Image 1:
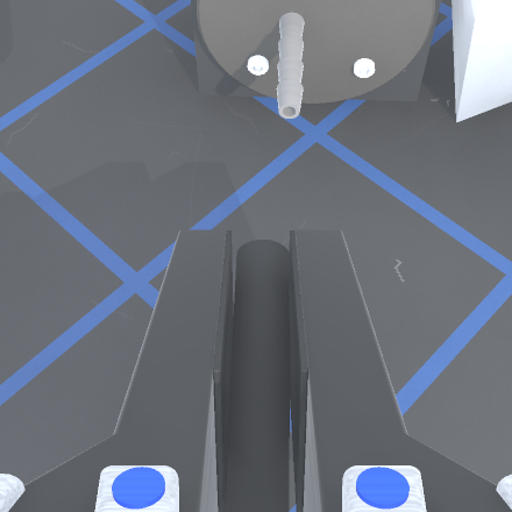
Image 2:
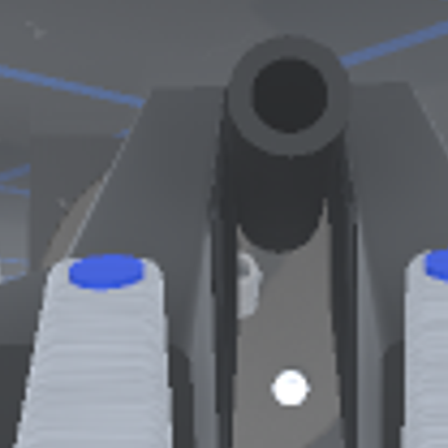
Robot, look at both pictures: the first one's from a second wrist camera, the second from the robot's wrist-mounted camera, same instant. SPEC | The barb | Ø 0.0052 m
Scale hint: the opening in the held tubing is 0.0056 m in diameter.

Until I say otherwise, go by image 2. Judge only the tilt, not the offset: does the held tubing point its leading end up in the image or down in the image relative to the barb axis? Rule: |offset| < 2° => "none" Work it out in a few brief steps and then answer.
Leading end at (278, 211)
30 mm back along its center line: (284, 151)
If it were straight, that would be at (289, 135)
The difference has a component of 15.6 px down in the image
At about 11.32 px/mm, that's 15.6 / 11.32 = 1.4 mm
Its rear end leans asin(1.4 / 30) = 3° that way, so its leading end points up in the image
Final answer: Up

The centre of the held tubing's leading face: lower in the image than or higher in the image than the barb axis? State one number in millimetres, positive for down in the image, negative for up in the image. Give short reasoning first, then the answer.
Leading end at (278, 211), barb at (240, 268)
Gap along the axis ≈ 32.6 mm
Pushed straight on, it lands at (270, 266)
Its miss has a component of 2.3 px up in the image
Scale that way ≈ 7.82 px/mm
Offset = 2.3 / 7.82 = 0.3 mm
Final answer: -0.3
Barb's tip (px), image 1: (289, 111)
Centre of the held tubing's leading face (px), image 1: (263, 254)
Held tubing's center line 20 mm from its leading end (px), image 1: (260, 359)
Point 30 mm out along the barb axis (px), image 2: (242, 218)
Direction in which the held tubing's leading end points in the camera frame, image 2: [0.01, 0.22, 0.98]
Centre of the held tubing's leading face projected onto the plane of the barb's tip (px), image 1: (269, 111)
